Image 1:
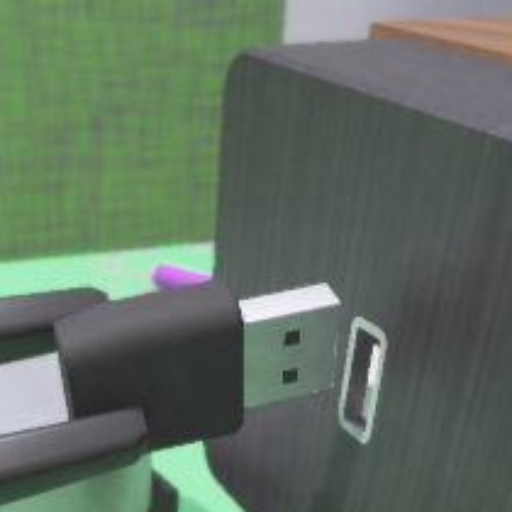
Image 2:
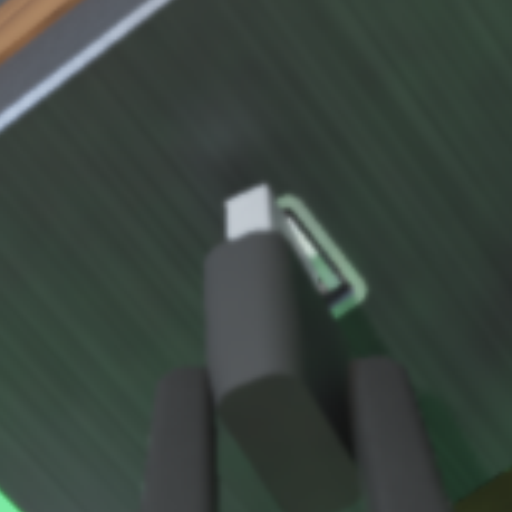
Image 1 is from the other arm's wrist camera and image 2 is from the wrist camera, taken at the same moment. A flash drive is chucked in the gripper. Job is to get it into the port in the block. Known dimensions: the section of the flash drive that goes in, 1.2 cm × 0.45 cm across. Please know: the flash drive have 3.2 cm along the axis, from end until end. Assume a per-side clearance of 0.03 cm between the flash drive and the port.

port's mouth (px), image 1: (361, 381)
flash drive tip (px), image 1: (330, 336)
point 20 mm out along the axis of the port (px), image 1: (216, 408)
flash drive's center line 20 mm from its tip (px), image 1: (167, 372)
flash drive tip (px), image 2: (272, 236)
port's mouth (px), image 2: (303, 262)
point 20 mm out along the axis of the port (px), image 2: (331, 346)
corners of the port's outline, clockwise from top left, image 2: (249, 232), (288, 204), (357, 291), (318, 318)
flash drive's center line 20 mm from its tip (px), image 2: (284, 360)
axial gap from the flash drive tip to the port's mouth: 5.4 mm
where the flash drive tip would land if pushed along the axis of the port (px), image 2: (266, 217)
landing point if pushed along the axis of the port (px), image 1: (369, 330)
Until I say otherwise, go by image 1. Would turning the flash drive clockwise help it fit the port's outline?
No.
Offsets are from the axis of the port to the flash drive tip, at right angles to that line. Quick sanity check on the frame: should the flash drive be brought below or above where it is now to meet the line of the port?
Below
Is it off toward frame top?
Yes
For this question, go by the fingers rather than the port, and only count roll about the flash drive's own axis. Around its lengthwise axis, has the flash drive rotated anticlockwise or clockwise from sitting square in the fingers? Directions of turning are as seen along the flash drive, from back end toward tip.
anticlockwise
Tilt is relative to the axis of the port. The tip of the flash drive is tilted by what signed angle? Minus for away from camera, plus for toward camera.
+12°
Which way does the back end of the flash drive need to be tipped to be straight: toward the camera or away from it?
The back end needs to be tipped toward the camera.
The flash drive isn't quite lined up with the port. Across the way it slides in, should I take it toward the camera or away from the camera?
away
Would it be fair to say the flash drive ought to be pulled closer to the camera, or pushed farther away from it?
pushed
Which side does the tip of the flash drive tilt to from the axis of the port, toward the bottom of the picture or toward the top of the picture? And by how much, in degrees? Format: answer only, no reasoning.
up, 2 degrees
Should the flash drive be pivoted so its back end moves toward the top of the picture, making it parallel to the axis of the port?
yes
